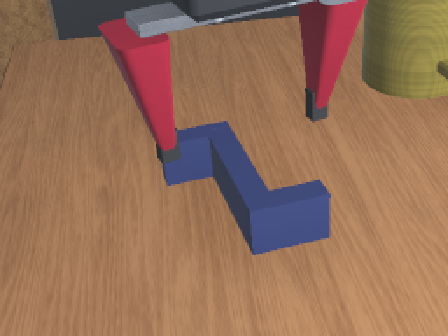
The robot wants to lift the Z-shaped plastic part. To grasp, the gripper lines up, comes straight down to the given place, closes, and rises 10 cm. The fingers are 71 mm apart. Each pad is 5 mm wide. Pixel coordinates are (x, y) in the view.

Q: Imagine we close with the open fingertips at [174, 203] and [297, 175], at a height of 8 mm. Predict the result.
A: It's held firmly, and lifts cleanly.
